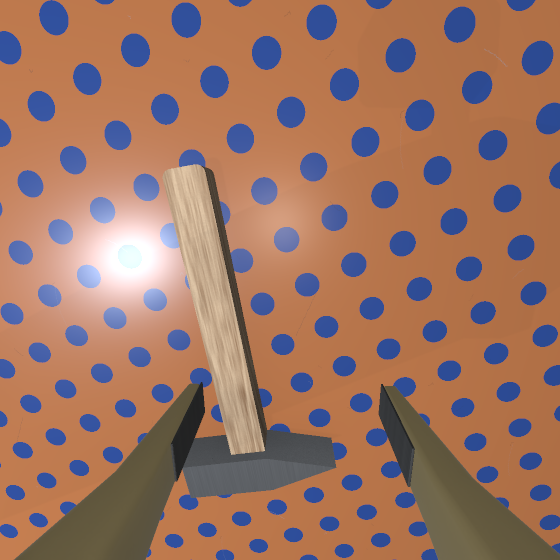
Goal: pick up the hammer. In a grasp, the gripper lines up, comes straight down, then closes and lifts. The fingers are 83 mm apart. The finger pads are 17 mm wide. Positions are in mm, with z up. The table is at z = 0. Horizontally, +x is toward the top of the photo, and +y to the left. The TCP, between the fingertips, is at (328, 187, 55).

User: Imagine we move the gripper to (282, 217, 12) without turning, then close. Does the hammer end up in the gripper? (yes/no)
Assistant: yes
